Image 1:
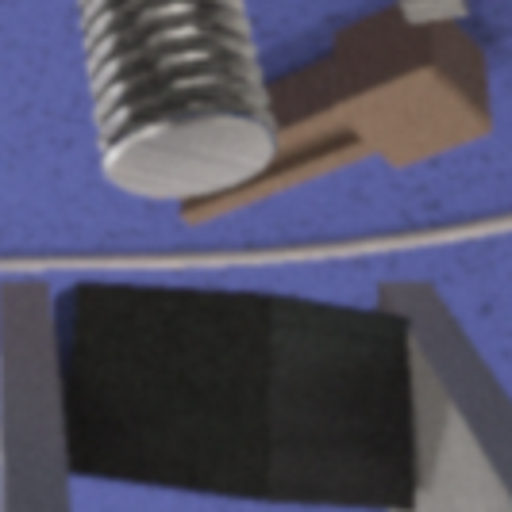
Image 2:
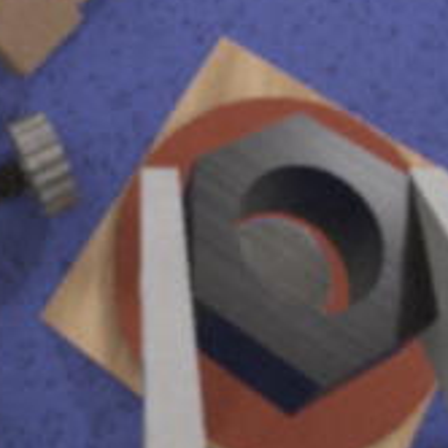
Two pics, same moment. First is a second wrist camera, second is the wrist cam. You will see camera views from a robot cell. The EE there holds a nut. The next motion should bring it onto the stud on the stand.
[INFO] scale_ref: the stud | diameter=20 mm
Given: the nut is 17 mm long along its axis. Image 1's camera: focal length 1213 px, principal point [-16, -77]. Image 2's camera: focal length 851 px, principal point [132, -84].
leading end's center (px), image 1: [220, 303]
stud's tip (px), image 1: [190, 162]
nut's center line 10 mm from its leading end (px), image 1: [217, 408]
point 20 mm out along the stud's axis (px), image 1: [226, 341]
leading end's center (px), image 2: [281, 278]
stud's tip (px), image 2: [273, 277]
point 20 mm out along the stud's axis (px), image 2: [283, 270]
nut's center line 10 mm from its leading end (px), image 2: [298, 253]
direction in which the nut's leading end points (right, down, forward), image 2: [-0.10, 0.67, 0.74]
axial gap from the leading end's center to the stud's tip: 16 mm
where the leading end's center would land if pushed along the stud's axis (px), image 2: [273, 283]
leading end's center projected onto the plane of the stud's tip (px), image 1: [191, 158]

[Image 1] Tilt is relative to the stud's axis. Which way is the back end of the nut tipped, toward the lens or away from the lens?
Away from the lens

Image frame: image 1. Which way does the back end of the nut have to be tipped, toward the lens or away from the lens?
Toward the lens

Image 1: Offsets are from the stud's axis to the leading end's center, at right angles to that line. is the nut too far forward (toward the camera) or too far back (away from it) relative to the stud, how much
too far forward, 1 mm

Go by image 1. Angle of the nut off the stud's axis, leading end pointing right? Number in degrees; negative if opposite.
13

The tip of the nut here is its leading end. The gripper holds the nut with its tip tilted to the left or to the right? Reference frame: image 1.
The tip is tilted to the right.

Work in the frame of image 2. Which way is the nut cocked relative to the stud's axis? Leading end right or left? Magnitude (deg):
10° left
